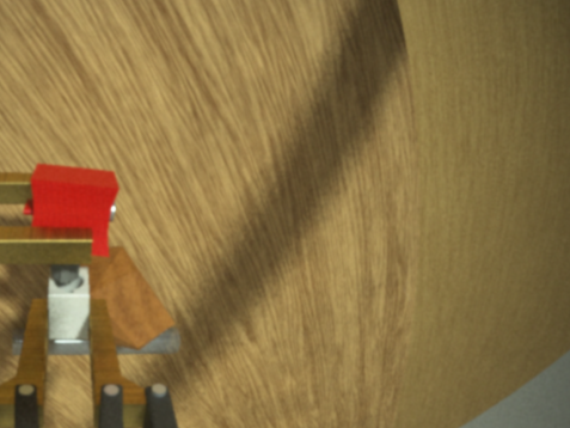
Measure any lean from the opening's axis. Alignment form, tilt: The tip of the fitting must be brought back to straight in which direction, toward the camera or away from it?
The tip must be brought back 9° away from the camera.
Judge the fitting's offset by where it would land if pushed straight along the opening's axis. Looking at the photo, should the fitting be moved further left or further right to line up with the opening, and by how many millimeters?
Further right, 2 mm
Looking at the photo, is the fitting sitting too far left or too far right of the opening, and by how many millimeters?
Too far left, 2 mm
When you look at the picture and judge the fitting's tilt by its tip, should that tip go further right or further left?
The tip should go further right.
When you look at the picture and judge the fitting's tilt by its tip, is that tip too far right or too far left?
The tip is too far left.
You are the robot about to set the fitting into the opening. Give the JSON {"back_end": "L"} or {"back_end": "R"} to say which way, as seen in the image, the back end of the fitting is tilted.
{"back_end": "R"}
